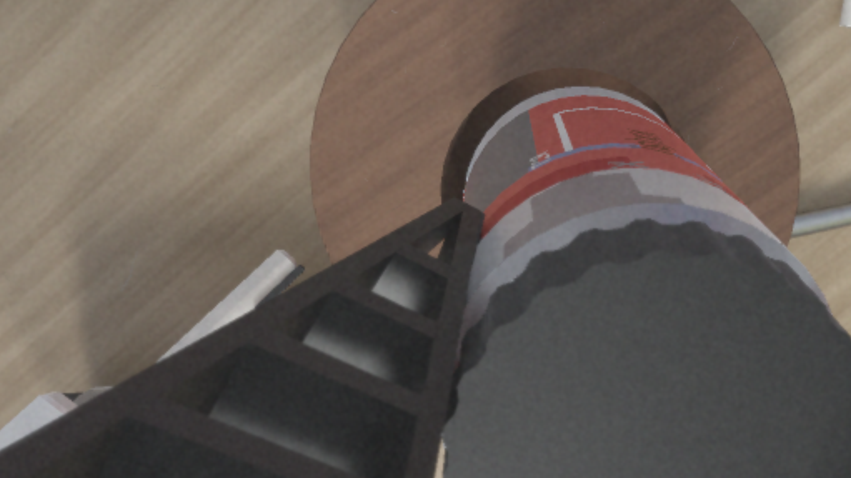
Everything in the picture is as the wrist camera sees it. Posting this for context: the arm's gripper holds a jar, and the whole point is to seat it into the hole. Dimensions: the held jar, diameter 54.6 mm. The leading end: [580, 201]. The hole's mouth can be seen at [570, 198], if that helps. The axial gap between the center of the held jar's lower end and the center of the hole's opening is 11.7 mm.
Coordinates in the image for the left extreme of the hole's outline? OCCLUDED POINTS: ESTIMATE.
[441, 201]

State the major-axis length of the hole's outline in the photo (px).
256 px

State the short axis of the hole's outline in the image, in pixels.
249 px

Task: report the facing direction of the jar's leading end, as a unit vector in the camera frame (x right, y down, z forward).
[-0.16, -0.37, 0.92]

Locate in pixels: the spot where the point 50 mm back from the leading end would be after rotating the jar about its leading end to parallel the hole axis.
[585, 263]

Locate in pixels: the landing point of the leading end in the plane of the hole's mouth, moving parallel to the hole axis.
[580, 190]

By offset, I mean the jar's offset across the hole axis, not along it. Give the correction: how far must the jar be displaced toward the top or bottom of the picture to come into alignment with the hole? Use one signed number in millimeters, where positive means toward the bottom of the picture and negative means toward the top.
+2 mm

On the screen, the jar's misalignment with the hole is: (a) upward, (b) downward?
(a) upward

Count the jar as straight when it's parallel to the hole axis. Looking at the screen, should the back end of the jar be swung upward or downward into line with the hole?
upward

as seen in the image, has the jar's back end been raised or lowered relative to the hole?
it's been lowered.

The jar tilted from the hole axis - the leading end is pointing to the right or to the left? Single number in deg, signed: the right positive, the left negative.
-4
